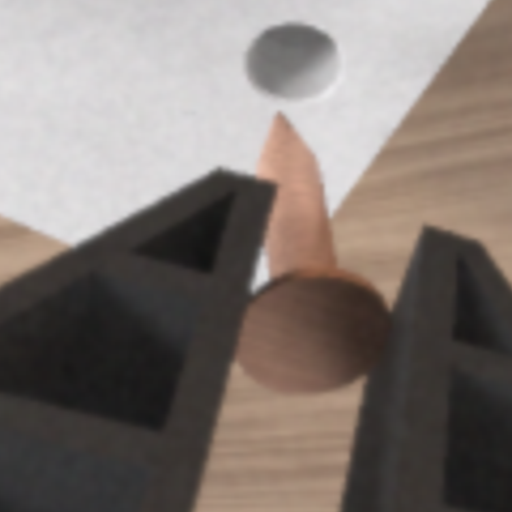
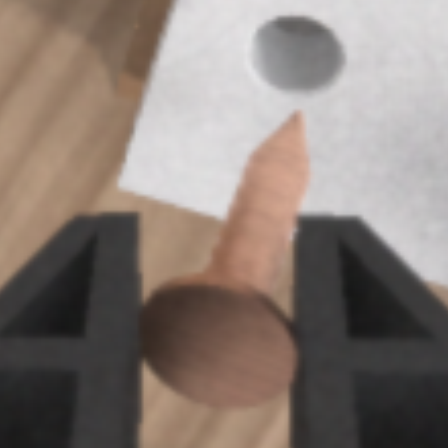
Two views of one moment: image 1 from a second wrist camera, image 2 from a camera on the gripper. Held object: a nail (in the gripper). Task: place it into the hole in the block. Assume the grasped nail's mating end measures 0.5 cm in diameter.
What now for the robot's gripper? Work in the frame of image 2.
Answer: Swing the nail's rear end 7° to the right, pivoting on its tip. Move the nail 1.0 mm to the left. Then slide it straight in.
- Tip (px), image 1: [279, 115]
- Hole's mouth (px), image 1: [295, 64]
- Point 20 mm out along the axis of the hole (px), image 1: [287, 207]
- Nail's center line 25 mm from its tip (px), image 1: [311, 321]
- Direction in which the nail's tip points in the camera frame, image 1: [-0.24, -0.56, 0.79]
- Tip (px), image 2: [299, 113]
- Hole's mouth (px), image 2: [294, 56]
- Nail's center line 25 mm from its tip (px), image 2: [220, 331]
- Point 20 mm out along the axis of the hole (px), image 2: [270, 211]
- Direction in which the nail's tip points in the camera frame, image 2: [0.23, -0.50, 0.83]
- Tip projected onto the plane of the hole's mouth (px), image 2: [307, 57]
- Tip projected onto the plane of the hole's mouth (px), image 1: [282, 62]
